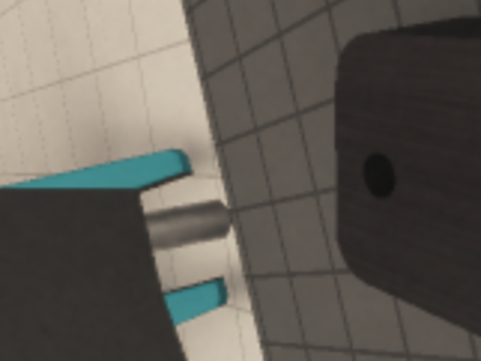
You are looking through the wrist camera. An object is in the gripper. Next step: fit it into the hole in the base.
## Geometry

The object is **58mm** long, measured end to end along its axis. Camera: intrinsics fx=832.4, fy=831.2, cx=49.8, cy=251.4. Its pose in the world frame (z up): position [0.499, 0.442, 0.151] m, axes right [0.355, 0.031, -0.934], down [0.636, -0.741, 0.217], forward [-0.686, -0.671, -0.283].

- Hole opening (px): (378, 175)
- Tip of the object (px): (225, 217)
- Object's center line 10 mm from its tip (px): (162, 229)
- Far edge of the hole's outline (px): (364, 179)
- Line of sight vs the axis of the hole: 52 degrees
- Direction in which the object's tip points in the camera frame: [0.94, -0.17, 0.29]
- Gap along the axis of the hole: 26.5 mm
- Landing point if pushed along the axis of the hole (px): (378, 182)
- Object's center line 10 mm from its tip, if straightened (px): (163, 232)
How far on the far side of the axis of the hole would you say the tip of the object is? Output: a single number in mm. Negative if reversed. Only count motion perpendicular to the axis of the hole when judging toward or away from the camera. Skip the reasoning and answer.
0.4
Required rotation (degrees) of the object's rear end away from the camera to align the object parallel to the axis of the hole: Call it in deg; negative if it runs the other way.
0
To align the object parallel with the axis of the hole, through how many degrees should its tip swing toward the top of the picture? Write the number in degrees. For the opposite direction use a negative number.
2
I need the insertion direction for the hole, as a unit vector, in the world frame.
[0.00, 0.00, -1.00]
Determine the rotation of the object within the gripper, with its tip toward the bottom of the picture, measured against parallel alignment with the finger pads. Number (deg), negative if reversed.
0
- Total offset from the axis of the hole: 1.0 mm
